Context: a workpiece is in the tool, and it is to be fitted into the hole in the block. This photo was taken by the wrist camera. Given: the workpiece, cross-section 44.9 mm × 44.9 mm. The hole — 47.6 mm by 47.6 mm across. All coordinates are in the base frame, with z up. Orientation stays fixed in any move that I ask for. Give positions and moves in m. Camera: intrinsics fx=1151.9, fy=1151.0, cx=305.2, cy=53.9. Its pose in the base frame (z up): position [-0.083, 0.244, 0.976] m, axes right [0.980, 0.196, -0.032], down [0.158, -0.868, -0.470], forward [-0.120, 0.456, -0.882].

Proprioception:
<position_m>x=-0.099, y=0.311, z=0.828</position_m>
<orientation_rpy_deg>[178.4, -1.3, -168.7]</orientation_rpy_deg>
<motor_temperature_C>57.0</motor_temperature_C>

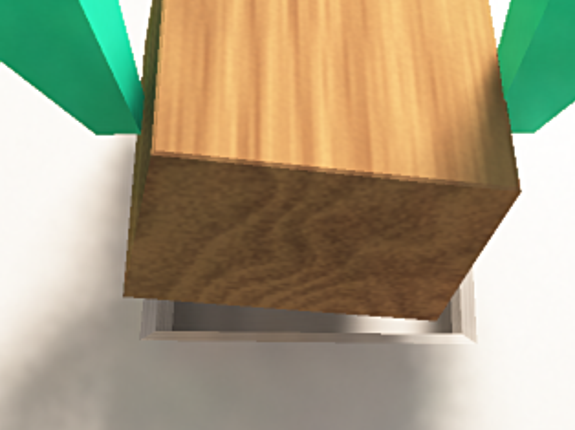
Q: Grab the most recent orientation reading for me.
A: [178.4, -1.3, -168.7]
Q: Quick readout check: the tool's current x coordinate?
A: -0.099 m
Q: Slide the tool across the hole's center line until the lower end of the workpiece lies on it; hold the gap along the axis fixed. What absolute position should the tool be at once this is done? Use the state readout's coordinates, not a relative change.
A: x=-0.096, y=0.315, z=0.828
